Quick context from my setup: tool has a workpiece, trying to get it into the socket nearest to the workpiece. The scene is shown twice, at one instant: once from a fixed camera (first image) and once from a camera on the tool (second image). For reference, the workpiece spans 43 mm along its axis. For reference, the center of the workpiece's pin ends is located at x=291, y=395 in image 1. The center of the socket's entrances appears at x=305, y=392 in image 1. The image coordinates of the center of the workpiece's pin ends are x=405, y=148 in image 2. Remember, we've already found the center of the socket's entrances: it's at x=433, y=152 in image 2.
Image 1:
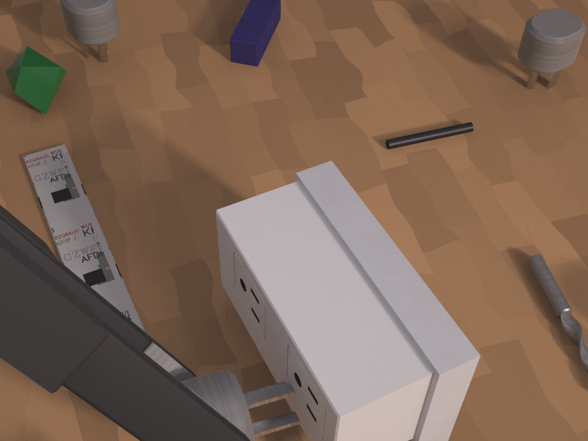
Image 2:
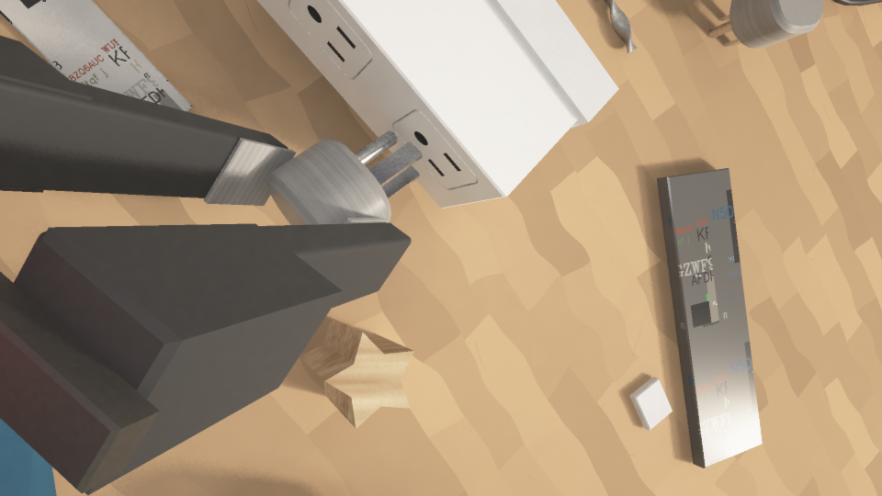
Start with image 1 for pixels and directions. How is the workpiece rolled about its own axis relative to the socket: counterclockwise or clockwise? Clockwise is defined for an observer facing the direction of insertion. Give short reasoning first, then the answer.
Across its leading end, its midline runs from x=288, y=379 to x=293, y=411
Matched to the socket, that would run from x=291, y=385 to x=291, y=404
So it's rolled about 27° counterclockwise
=> counterclockwise

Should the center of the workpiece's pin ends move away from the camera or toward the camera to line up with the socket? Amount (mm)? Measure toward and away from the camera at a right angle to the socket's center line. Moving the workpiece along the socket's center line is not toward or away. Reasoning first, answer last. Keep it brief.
Image 1: leading end at x=291, y=395, socket at x=305, y=392
Image 2: leading end at x=405, y=148, socket at x=433, y=152
Let g be the gap along the axis, d the offset away from image 1's camera, and s the offset downward in image 1
s ≈ -1.2 mm
In image 1 it looks 5.2 mm out along the axis: 0.97 g + 0.25 d = 5.2
In image 2 it looks -7.4 mm across the axis (down is positive): -0.56 d + 0.83 s = -7.4
Solving: g = 2.4 mm, d = 11.4 mm
=> 11.4 mm toward

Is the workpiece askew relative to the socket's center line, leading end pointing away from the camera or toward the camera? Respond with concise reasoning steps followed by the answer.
If it were straight, the workpiece would be seen about 77° from end-on
It's seen about 81° from end-on
Its rear end leans 81 - 77 = 4° away from the camera, so its leading end points toward the camera
=> toward
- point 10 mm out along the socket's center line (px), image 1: x=280, y=404
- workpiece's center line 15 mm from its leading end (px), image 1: x=252, y=407
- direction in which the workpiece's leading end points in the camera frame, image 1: [0.95, -0.23, 0.22]
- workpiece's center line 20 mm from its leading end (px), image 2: x=356, y=182
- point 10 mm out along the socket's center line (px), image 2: x=412, y=173
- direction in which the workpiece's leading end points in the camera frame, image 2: [0.74, -0.59, 0.31]
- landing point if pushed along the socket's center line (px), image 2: x=410, y=143
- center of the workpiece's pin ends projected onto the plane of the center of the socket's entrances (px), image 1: x=297, y=392

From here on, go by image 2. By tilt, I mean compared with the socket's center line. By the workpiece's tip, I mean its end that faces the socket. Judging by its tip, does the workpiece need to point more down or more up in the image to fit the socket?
up
